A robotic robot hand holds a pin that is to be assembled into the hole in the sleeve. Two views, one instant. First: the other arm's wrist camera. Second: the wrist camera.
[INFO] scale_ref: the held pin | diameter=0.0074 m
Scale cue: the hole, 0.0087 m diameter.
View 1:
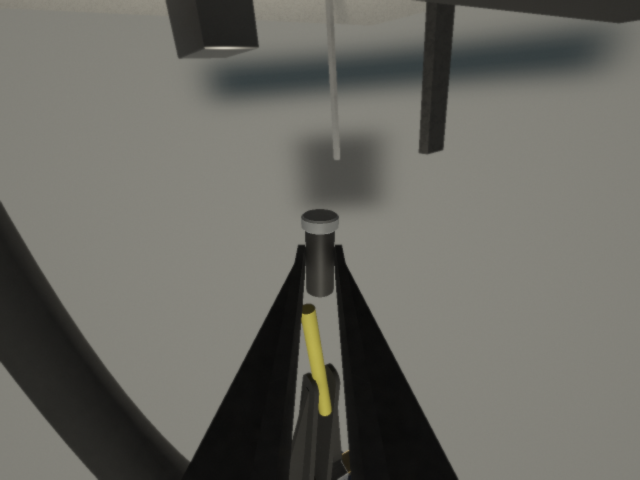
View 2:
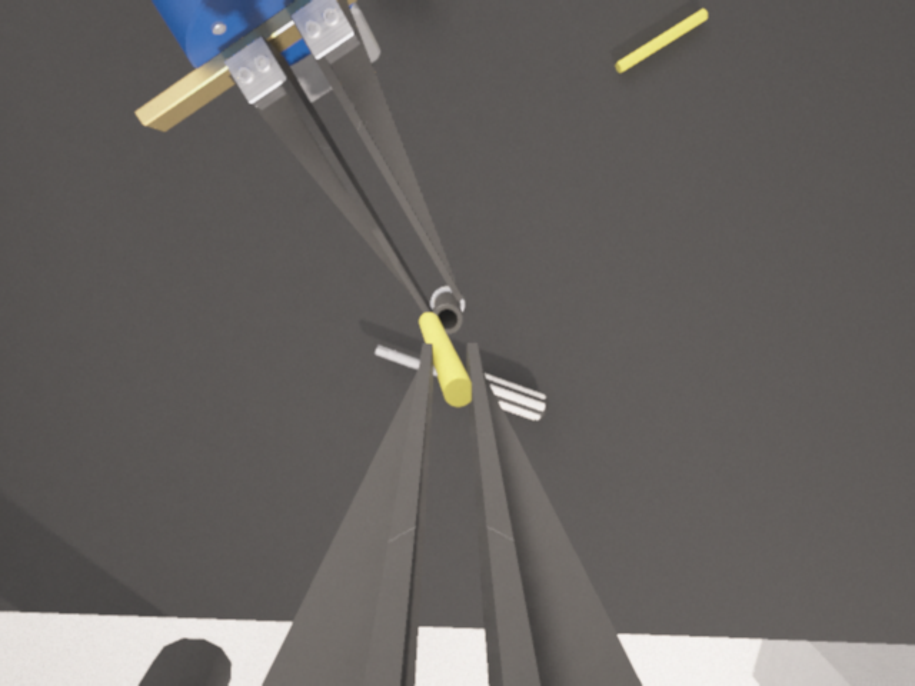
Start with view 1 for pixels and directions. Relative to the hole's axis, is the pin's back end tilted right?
Yes
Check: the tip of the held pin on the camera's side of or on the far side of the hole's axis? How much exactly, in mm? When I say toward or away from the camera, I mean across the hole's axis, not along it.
4.0 mm to the camera's side
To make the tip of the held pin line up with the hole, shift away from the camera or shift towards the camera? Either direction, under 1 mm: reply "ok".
Away
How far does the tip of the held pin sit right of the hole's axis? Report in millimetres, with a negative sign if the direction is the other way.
-5.8
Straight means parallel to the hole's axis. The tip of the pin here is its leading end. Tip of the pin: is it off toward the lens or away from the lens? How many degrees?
Toward the lens, 4°
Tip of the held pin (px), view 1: [307, 308]
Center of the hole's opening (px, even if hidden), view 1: [320, 289]
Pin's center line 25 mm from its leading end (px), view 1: [314, 347]
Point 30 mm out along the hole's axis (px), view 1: [320, 341]
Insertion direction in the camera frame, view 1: [0.00, -0.91, -0.42]
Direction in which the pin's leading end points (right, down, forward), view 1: [-0.12, -0.86, -0.49]
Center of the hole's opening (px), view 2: [447, 319]
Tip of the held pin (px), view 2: [429, 321]
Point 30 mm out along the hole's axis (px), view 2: [446, 338]
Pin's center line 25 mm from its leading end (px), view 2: [436, 338]
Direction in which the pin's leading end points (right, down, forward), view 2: [-0.15, -0.27, 0.95]
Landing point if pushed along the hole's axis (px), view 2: [429, 317]
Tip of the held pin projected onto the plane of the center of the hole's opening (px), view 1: [307, 295]
